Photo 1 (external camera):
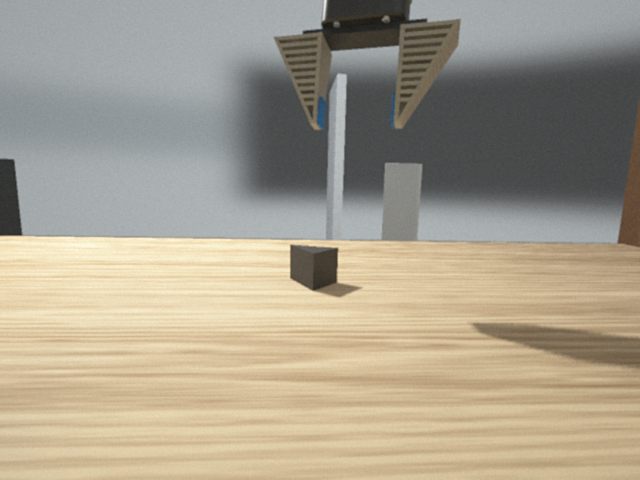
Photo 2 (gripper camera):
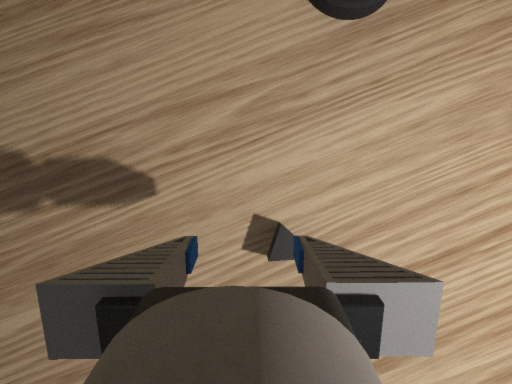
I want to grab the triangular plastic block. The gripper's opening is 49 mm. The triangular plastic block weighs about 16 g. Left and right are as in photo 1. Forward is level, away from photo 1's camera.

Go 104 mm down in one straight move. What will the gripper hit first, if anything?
The triangular plastic block
